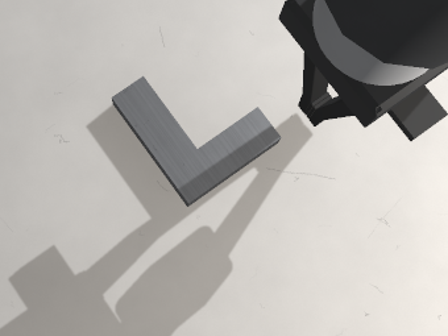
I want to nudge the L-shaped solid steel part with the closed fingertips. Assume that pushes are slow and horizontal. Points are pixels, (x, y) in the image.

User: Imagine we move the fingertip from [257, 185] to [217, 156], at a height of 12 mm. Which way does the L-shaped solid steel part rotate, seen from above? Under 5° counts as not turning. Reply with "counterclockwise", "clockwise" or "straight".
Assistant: straight
